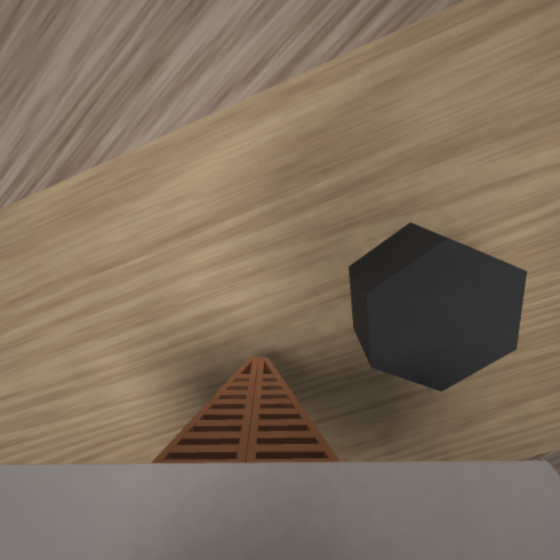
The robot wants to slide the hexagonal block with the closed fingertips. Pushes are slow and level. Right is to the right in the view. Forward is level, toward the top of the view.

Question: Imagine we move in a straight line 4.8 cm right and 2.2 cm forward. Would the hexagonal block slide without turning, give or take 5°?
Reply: Yes.

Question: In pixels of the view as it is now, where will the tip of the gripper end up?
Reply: (377, 323)

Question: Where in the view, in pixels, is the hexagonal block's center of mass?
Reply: (425, 304)

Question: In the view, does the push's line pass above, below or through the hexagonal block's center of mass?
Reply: Through it

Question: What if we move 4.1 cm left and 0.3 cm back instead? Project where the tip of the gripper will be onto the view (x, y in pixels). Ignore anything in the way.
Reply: (163, 373)

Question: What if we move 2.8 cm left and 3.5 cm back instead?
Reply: (200, 430)

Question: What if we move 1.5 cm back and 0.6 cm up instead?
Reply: (259, 407)

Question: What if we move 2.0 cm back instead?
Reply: (260, 405)
